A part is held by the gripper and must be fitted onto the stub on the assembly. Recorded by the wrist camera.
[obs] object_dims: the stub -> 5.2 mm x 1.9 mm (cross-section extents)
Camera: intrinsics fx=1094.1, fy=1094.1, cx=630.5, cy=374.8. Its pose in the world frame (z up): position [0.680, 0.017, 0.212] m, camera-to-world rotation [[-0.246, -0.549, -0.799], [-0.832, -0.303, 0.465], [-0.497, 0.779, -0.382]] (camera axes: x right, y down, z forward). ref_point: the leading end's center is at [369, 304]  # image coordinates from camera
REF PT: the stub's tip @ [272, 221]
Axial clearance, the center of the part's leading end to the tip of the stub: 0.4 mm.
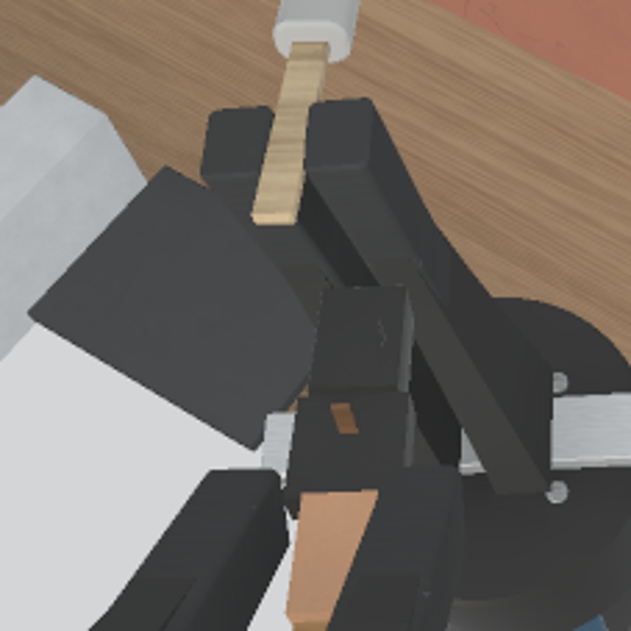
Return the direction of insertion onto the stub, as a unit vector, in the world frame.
[0.00, 0.54, -0.84]
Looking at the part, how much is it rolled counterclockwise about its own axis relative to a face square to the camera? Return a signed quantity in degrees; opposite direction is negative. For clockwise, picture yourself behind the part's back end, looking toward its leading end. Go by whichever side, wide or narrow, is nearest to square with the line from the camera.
14
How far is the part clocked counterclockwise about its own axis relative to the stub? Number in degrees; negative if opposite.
0
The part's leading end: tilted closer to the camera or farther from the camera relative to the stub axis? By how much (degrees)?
Farther, 2°
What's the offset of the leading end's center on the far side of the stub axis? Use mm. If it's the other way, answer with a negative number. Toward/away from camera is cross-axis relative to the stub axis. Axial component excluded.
13
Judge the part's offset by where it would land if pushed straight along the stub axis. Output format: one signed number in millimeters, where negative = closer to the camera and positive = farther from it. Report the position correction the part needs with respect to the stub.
-13
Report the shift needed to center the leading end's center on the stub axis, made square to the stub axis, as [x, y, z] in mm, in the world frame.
[18.2, 3.9, 2.4]
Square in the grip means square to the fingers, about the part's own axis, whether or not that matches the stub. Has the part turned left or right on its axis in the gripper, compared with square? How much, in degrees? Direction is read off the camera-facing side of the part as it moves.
0°
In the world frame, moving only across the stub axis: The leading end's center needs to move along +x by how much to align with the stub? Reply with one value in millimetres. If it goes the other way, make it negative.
18
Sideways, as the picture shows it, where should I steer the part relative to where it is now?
Further left
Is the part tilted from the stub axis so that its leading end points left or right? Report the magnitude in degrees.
Left, 1°
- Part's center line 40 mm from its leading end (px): [339, 567]
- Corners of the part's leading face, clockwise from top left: [321, 286], [406, 283], [414, 321], [333, 324]
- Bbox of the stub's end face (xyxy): [255, 218, 290, 224]
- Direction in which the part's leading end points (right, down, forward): [-0.05, -0.81, 0.59]
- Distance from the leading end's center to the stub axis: 19 mm
